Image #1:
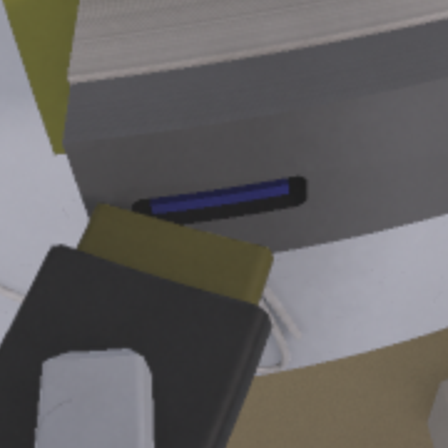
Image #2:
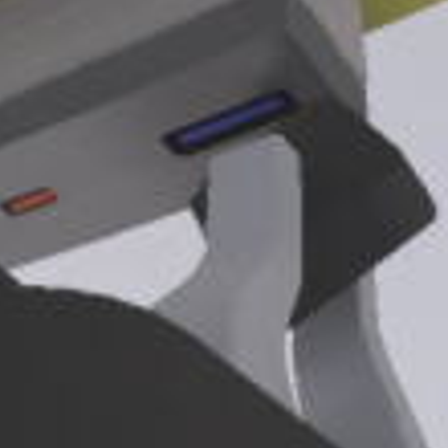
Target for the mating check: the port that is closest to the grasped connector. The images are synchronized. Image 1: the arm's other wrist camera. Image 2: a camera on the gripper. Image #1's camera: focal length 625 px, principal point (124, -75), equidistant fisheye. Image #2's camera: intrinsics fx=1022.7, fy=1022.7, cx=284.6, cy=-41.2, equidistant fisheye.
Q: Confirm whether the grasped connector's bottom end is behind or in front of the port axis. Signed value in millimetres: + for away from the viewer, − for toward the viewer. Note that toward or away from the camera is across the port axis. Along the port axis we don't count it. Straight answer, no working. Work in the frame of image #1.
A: -3.0

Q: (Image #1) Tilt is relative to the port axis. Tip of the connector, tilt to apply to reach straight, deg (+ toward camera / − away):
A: -20°

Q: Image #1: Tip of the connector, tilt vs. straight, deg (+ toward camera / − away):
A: 20°

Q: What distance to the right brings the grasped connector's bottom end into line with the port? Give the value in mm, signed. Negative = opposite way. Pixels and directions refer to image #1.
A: 5.6

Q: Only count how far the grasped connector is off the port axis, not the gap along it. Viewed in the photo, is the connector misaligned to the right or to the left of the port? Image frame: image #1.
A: Left

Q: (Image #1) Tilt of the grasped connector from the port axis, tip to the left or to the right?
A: right

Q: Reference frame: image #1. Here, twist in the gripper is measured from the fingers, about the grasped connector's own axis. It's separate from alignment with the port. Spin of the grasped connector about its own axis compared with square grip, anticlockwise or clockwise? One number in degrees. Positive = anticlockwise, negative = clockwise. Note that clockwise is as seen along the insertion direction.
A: -4
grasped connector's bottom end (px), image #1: (183, 232)
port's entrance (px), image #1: (220, 204)
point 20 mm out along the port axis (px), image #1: (235, 319)
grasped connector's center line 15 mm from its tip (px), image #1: (140, 332)
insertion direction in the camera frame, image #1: [0.02, -0.40, 0.92]
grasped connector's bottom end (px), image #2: (266, 154)
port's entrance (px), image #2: (229, 124)
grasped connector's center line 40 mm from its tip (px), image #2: (337, 247)
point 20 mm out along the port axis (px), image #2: (227, 214)
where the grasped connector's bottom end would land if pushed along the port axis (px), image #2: (266, 125)
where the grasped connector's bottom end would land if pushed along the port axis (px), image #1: (181, 195)
